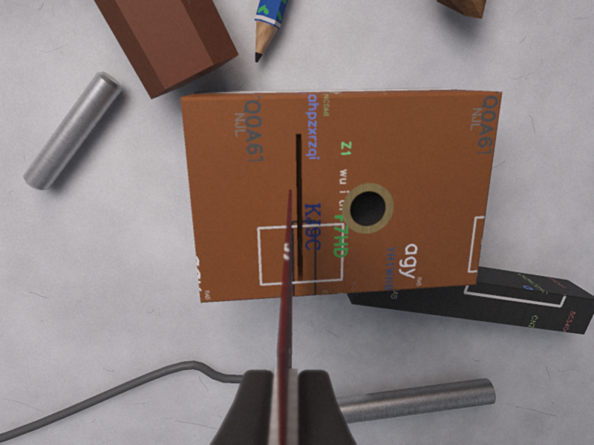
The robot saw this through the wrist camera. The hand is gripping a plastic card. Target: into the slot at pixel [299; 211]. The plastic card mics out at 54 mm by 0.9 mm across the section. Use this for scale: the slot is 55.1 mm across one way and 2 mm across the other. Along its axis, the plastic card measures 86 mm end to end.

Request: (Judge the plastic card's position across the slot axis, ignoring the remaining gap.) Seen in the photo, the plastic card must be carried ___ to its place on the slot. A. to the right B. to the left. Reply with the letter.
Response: A

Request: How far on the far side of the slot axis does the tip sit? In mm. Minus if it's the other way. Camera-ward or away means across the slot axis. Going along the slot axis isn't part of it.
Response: 13.9

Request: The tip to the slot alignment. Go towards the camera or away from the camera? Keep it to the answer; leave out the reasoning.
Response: Towards

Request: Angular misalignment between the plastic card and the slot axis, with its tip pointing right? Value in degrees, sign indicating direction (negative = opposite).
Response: 6.0

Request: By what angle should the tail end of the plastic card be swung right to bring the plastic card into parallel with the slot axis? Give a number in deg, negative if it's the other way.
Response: 6.0

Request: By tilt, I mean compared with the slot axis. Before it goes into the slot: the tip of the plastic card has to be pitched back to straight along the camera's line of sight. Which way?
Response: Toward the lens

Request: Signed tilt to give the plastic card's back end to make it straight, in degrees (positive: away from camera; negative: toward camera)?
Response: +1.9°

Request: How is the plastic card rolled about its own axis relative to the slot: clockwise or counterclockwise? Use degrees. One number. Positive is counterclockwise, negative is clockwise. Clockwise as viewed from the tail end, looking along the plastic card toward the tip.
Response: -0.8

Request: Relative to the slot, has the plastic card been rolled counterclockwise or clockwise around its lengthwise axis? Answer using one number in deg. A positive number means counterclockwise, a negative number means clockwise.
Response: -0.8
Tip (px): [290, 265]
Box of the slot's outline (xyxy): [295, 134, 302, 280]
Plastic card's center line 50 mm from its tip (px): [287, 356]
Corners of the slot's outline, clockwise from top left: [295, 135], [301, 134], [302, 280], [297, 280]
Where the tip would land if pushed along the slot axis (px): [287, 252]
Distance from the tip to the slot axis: 16.2 mm
